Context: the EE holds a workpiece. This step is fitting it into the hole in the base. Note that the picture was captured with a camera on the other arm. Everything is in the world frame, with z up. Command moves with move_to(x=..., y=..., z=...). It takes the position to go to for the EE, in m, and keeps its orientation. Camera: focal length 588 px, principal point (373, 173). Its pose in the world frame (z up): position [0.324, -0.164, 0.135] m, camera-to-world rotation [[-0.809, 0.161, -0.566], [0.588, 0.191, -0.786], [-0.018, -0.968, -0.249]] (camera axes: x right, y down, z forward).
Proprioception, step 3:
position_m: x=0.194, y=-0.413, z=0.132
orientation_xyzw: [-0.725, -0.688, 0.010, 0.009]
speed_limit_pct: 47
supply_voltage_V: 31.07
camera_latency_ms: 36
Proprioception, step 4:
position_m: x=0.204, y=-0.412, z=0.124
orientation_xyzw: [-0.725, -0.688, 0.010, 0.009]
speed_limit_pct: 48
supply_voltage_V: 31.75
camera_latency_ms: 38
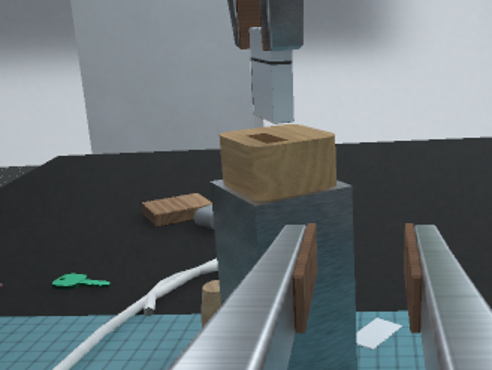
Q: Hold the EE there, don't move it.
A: move_to(x=0.204, y=-0.412, z=0.124)

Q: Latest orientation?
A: [-0.725, -0.688, 0.010, 0.009]
